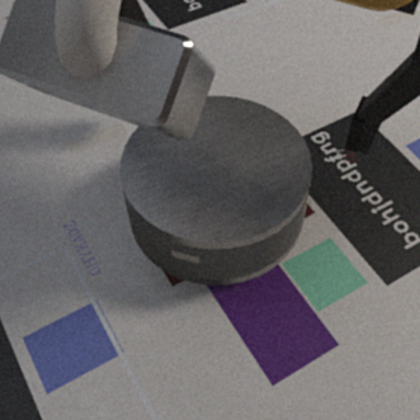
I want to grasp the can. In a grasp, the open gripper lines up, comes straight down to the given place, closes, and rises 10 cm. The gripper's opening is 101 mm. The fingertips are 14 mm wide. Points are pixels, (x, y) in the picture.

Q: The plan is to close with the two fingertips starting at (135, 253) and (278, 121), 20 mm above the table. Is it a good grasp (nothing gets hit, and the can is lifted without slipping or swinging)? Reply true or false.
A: true
